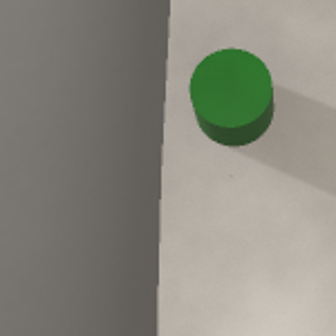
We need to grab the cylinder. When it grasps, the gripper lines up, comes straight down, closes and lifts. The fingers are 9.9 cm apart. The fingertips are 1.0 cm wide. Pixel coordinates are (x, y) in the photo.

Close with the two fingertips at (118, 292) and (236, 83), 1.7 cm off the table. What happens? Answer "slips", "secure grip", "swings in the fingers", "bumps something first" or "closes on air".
bumps something first
